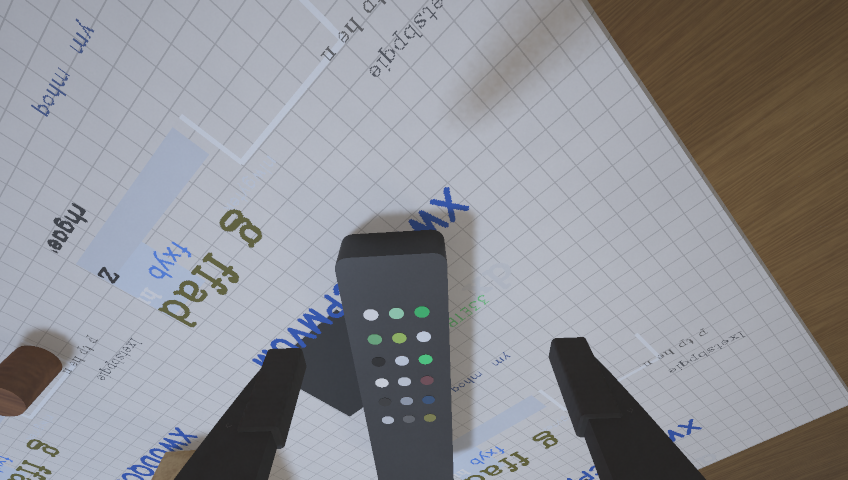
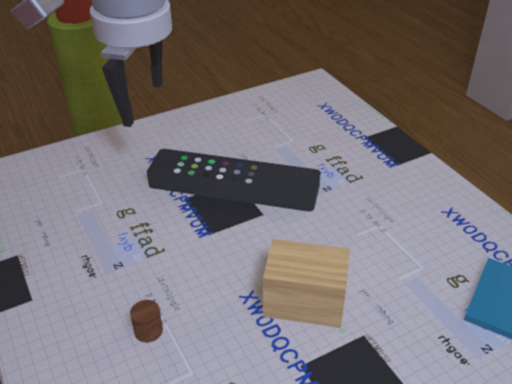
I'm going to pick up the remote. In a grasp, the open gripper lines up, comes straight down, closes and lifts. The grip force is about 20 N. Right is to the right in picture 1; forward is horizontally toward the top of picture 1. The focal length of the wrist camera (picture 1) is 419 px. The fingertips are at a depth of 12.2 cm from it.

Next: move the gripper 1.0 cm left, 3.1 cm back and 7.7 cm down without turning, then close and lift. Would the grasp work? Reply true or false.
true
